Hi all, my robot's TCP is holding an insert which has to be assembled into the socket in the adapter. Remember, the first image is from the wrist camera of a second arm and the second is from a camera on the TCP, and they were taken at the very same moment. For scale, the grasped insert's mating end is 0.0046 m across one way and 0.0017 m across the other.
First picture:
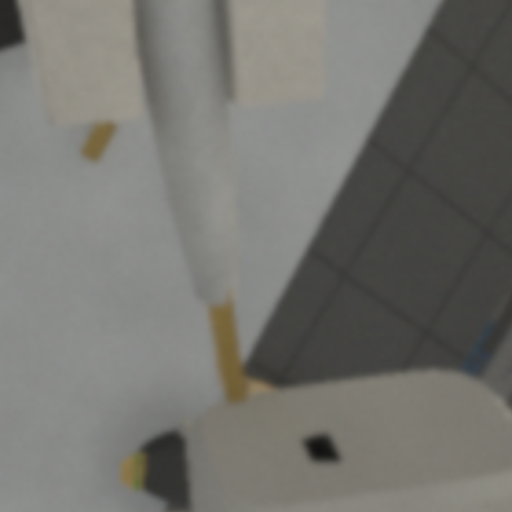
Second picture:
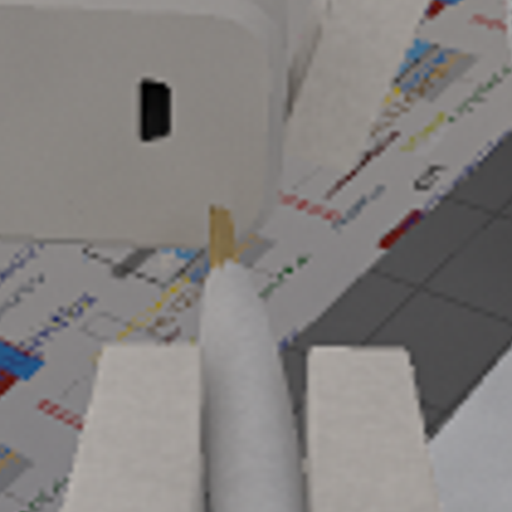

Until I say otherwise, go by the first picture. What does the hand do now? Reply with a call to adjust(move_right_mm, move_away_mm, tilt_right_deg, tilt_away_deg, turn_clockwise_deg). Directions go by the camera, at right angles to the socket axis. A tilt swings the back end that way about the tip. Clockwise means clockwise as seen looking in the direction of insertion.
adjust(6.9, -8.4, 4, 7, 1)
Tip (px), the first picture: (232, 390)
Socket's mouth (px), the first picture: (321, 448)
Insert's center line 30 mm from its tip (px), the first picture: (179, 46)
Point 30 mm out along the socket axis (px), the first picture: (304, 74)
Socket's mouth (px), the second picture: (155, 110)
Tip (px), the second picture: (220, 231)
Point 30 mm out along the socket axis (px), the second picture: (129, 342)
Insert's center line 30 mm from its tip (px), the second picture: (249, 438)
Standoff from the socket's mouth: 1.6 mm
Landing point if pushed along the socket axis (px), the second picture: (220, 219)
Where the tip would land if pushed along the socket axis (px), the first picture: (234, 408)
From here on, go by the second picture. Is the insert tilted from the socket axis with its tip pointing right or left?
Left
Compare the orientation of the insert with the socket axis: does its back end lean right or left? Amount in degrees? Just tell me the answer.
Right, 4.7 degrees
